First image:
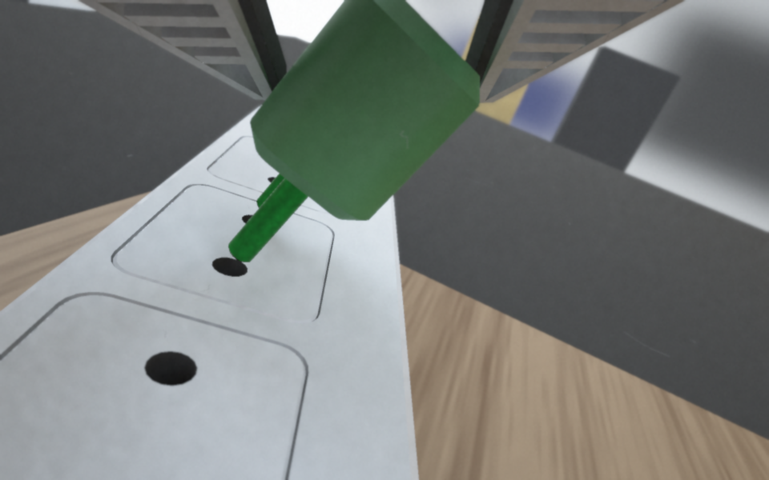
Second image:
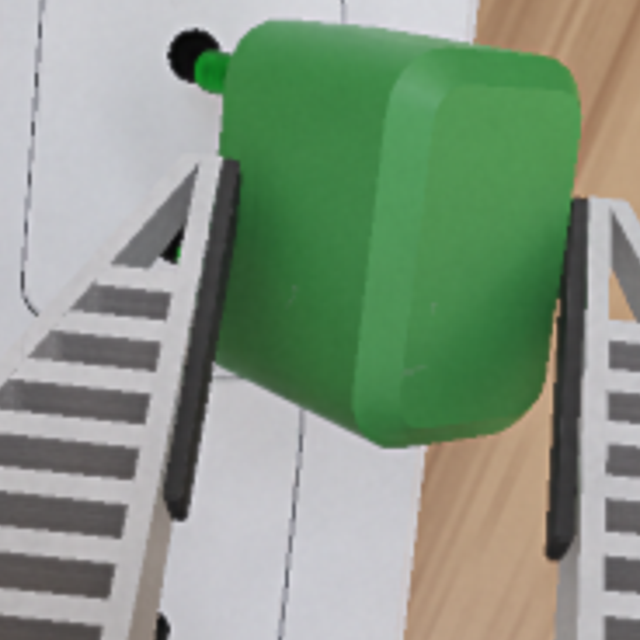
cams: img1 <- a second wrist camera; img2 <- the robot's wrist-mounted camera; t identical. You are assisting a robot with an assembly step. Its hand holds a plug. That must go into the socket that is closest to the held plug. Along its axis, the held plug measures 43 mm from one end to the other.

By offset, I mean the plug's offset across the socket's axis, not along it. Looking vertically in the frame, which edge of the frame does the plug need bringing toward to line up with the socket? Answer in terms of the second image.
The top edge
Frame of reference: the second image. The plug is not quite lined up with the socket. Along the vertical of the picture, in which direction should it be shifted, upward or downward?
Upward
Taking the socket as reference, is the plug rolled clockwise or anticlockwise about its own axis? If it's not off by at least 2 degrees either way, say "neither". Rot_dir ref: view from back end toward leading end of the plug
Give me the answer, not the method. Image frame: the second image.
neither
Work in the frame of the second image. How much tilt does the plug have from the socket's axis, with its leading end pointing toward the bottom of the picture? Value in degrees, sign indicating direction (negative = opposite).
-3.5
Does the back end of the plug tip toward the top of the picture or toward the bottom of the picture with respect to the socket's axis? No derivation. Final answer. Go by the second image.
Down
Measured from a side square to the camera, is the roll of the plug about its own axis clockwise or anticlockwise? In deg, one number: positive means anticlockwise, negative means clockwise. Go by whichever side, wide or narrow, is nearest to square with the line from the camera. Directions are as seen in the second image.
+14.6
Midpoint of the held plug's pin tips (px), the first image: [252, 229]
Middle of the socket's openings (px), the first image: [244, 242]
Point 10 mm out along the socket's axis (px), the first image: [258, 191]
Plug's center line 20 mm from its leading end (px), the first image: [325, 144]
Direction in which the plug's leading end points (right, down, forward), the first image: [-0.67, 0.67, 0.32]
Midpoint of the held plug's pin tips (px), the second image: [201, 164]
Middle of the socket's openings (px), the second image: [186, 148]
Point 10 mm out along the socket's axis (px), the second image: [205, 161]
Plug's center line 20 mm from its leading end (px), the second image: [318, 202]
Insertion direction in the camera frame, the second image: [-0.33, -0.19, 0.93]
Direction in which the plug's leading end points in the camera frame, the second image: [-0.65, -0.21, 0.73]
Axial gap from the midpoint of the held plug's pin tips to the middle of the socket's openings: 3.5 mm
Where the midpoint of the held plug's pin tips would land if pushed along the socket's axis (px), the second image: [194, 159]
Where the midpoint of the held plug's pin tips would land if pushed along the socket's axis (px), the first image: [247, 246]
